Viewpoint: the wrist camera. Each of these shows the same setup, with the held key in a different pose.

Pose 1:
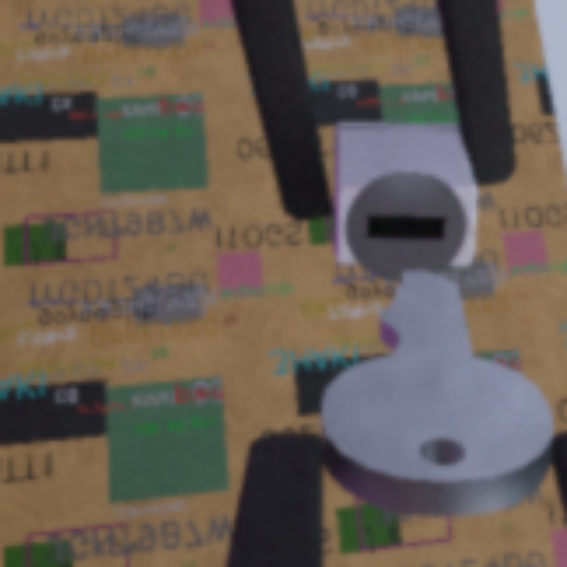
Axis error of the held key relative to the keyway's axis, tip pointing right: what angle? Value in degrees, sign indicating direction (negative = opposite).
0
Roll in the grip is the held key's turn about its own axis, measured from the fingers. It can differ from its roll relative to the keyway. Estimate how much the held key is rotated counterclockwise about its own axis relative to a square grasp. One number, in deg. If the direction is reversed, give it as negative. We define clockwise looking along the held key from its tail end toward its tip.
0
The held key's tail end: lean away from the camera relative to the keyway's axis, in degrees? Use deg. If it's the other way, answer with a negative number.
0
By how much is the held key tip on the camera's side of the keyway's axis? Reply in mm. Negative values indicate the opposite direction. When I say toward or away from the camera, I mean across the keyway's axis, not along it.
0
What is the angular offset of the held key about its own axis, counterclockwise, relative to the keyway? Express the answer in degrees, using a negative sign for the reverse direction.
0
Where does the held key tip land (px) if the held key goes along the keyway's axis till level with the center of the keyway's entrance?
x=406, y=227
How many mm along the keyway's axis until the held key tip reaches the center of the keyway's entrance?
14 mm

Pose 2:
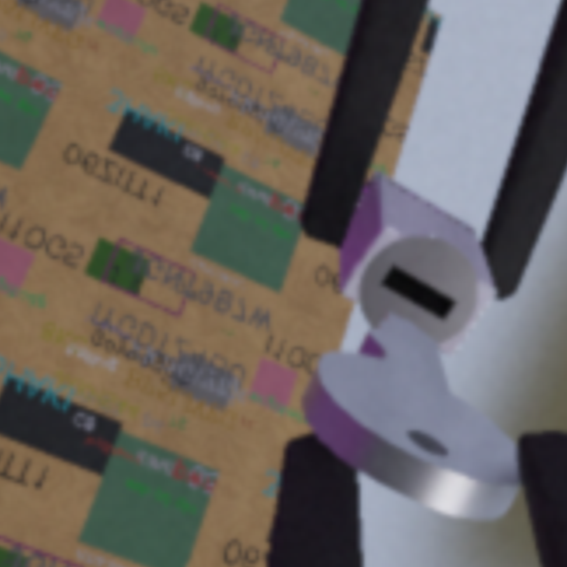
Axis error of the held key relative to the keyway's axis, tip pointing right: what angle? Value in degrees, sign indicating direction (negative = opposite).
-1
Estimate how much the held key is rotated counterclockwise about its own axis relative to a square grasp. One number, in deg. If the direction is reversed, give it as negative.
-25
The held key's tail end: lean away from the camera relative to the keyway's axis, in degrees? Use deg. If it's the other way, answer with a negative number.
-5
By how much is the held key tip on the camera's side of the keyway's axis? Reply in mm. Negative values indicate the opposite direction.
3
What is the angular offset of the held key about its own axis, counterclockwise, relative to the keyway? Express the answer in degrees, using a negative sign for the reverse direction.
6
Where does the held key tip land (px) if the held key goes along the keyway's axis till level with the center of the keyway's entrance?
x=387, y=276
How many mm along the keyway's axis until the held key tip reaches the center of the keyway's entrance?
15 mm

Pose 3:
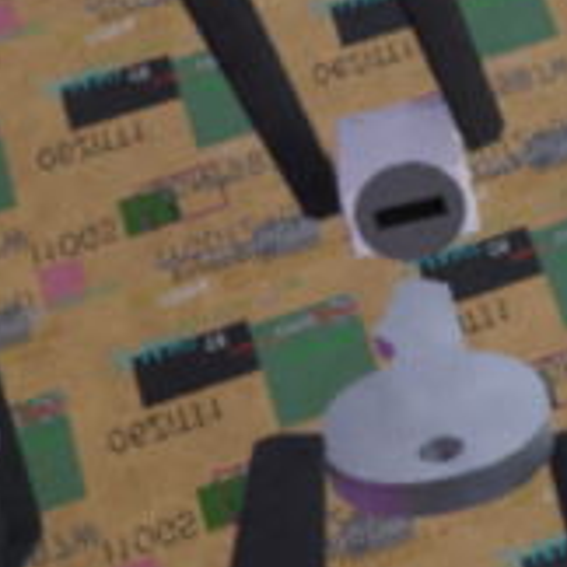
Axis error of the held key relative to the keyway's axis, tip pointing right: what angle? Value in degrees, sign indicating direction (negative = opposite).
-2
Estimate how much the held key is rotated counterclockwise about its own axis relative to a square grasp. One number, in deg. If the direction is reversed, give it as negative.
13
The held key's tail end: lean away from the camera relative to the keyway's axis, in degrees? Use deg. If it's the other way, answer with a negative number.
-7
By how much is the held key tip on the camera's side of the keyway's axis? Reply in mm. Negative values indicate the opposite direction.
5
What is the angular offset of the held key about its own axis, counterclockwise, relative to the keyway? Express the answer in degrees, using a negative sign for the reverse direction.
-2
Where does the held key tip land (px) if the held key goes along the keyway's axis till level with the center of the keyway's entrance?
x=390, y=183
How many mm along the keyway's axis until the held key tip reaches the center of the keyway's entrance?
26 mm

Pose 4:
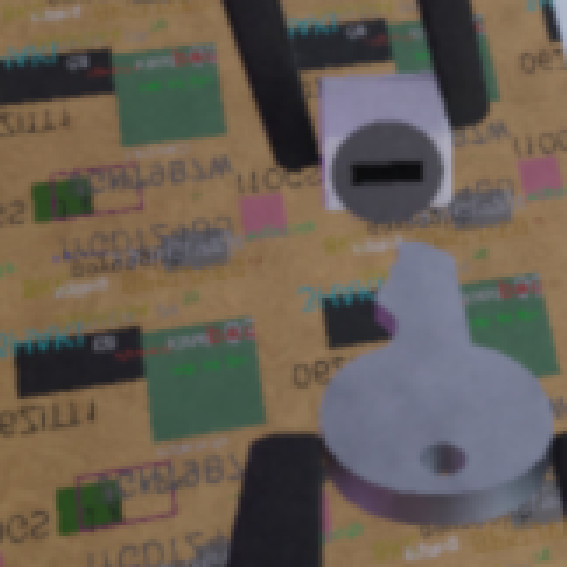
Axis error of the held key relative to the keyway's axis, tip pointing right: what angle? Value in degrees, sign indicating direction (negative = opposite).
0
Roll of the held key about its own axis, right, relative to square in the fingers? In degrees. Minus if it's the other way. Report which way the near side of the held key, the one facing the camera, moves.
-2
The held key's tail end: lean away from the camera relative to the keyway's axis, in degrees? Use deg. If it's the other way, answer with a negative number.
4
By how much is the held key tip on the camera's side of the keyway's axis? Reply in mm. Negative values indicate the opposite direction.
3
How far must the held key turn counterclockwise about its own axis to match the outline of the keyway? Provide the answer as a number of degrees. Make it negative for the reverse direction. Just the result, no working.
2
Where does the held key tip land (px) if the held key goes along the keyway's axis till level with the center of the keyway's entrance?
x=394, y=148
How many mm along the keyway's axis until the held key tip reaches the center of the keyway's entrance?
28 mm

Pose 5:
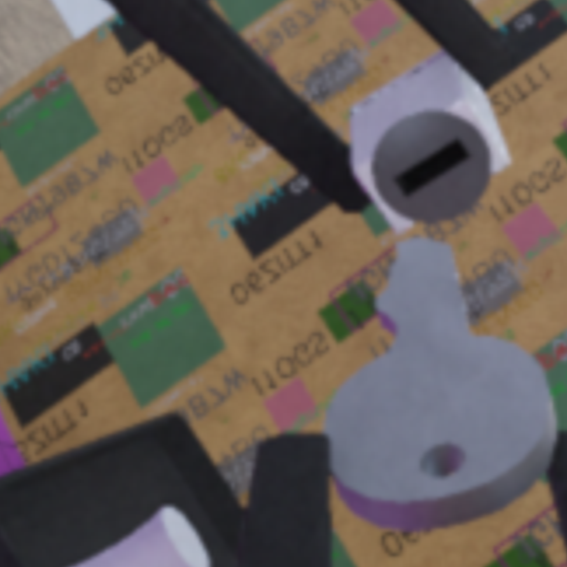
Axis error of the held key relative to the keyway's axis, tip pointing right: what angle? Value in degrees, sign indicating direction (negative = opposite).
0
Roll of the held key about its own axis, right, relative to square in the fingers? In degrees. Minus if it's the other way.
-16
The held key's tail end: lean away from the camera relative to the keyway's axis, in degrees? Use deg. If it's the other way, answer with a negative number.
8
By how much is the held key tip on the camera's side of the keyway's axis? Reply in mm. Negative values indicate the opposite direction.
-2
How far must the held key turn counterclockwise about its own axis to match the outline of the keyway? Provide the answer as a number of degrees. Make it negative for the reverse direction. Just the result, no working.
19
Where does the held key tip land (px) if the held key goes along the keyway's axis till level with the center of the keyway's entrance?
x=400, y=186
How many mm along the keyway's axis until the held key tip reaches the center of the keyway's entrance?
18 mm

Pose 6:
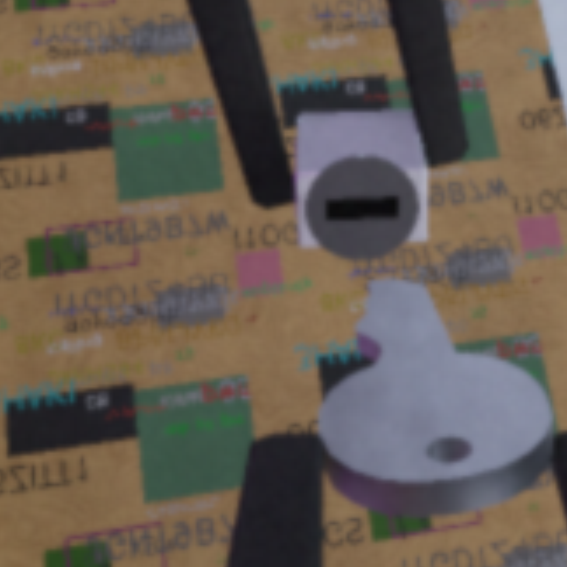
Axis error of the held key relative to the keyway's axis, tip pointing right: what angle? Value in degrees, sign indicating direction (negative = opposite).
-7
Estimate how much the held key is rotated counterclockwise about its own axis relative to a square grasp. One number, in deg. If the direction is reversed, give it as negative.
6
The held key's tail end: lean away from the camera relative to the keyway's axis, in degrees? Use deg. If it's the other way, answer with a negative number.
-1
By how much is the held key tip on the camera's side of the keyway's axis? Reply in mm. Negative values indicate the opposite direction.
1
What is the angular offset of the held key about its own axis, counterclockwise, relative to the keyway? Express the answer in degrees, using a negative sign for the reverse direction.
3
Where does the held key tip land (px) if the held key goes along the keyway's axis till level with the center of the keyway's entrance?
x=372, y=201
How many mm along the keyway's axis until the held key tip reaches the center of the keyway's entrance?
25 mm

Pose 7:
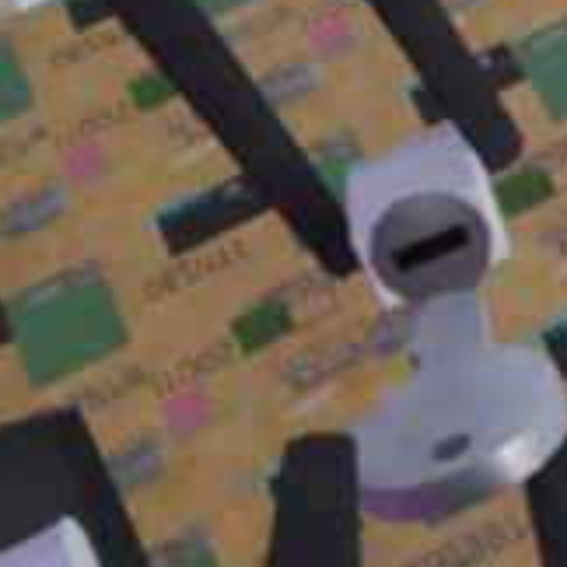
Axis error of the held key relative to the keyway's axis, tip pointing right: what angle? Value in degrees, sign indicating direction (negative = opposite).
2
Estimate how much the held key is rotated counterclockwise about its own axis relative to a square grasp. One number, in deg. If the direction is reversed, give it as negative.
25
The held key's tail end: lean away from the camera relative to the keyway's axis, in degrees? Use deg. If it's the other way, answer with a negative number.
-6
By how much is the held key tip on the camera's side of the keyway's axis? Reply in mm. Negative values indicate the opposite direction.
-2
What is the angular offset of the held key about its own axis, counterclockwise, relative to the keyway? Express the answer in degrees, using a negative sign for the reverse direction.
0
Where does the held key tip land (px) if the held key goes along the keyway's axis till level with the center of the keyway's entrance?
x=434, y=259
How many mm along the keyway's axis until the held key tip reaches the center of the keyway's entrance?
12 mm

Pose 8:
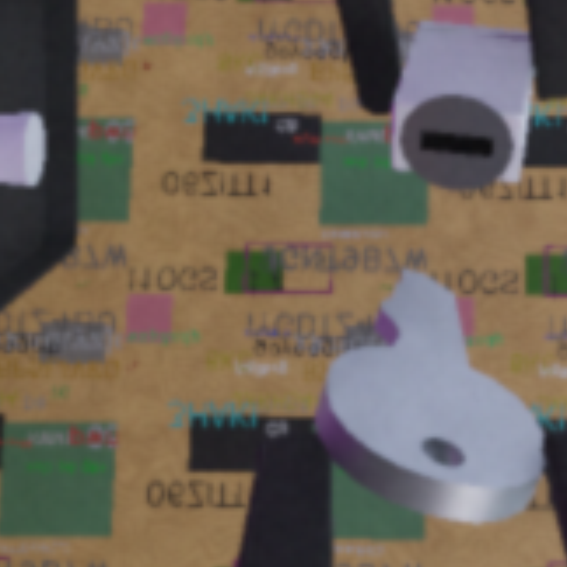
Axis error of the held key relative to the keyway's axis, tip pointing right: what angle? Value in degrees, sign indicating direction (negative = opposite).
-10
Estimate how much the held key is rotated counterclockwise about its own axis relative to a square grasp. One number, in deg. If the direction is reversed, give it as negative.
-16
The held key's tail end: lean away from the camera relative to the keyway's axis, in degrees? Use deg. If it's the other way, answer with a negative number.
-15
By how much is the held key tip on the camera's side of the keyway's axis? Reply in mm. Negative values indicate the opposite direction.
0
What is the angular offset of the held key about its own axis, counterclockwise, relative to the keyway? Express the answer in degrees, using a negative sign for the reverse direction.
-16
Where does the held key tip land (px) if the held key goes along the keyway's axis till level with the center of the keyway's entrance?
x=442, y=143
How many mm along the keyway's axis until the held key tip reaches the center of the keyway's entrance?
28 mm
